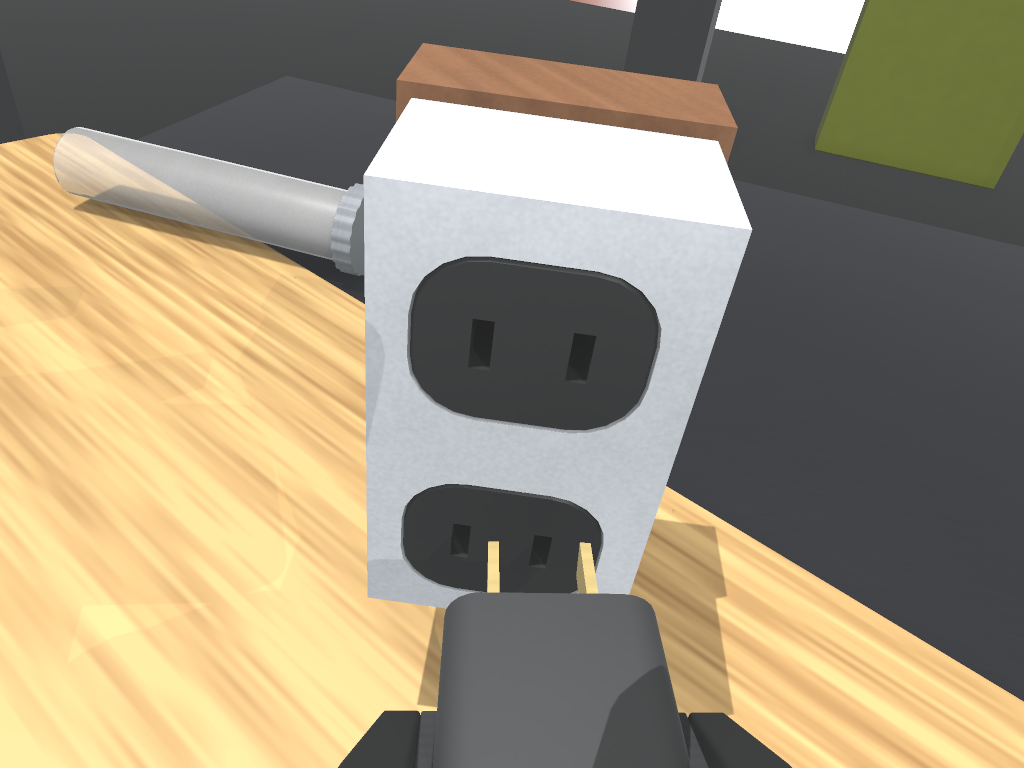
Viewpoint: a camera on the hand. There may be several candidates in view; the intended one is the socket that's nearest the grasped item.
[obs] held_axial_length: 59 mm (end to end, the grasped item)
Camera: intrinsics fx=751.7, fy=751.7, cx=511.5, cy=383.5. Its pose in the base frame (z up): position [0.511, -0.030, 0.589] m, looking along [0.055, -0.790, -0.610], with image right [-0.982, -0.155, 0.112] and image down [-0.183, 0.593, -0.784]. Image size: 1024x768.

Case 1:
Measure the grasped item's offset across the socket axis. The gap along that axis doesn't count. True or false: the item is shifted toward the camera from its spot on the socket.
True
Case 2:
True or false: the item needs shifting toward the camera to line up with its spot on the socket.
False
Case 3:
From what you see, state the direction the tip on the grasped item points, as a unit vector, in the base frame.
[0.16, -0.98, -0.13]
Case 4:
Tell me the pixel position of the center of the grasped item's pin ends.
(538, 557)
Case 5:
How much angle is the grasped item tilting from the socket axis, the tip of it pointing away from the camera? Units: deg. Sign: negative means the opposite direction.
7
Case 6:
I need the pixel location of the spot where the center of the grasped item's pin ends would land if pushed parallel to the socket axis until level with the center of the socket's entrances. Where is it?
(541, 512)
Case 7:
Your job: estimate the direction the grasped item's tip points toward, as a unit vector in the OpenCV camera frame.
[-0.02, -0.51, 0.86]
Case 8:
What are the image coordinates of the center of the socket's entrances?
(500, 546)
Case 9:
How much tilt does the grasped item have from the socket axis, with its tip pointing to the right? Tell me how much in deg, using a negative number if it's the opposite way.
-5
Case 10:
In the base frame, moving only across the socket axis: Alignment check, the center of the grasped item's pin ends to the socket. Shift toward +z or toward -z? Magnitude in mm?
9.1 mm -z
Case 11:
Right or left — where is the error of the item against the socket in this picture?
Right
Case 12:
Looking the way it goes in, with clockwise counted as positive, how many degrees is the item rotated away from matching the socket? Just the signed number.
-5
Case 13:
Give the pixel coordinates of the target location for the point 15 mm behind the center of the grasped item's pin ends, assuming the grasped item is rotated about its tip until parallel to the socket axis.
(531, 651)
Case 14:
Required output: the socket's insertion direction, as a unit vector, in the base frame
[0.07, -1.00, 0.00]
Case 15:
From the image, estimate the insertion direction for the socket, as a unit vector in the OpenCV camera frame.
[0.08, -0.60, 0.79]
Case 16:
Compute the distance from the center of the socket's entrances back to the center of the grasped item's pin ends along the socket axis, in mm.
8.6
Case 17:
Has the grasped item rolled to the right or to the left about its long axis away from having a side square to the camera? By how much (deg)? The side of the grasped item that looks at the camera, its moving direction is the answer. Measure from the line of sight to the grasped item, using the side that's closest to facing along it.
6 deg right
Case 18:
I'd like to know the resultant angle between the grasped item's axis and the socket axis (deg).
9
